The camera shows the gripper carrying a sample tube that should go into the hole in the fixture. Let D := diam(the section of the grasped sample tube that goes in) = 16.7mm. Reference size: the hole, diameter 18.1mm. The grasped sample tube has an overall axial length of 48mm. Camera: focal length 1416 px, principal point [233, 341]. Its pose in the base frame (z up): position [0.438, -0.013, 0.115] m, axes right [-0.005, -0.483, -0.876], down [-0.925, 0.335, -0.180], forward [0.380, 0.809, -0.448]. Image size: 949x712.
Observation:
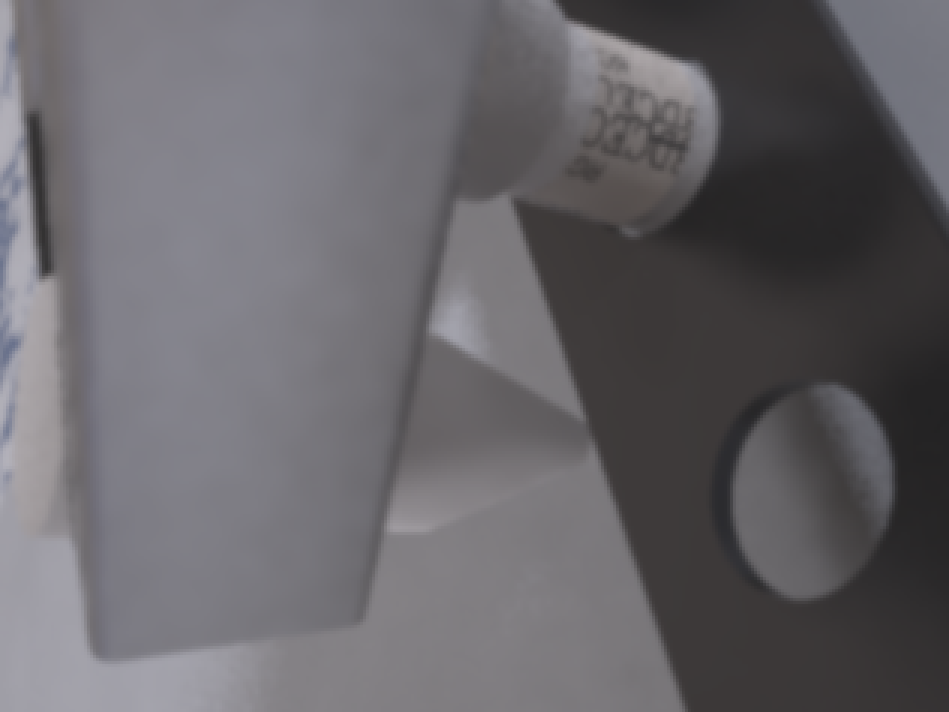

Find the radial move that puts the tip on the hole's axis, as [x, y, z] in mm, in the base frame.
[-6.2, -13.6, 0.0]
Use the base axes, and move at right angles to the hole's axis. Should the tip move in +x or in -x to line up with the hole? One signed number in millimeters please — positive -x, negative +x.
6.2
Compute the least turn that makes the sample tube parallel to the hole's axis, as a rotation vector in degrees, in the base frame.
[10, 3, 0]
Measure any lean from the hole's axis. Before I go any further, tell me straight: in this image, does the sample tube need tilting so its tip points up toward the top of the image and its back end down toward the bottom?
No
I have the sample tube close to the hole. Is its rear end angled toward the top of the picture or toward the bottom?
Bottom
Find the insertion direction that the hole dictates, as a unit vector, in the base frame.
[0.00, 0.00, -1.00]
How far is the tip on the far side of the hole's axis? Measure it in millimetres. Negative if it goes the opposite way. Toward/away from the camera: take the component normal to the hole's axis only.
15.0
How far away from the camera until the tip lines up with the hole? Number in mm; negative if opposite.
-15.0
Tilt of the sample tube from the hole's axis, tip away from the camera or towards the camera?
towards
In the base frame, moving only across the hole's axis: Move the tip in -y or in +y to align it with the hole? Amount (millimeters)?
-y, 13.6 mm
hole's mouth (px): [795, 487]
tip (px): [577, 442]
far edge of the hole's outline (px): [712, 471]
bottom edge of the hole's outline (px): [775, 597]
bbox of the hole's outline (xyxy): [710, 378, 892, 599]
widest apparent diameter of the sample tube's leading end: 48 px
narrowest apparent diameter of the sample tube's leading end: 26 px
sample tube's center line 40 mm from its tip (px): [138, 413]
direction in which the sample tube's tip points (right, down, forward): [0.94, 0.08, 0.32]
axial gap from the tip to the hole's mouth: 10.4 mm
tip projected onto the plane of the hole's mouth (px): [664, 459]
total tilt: 10°
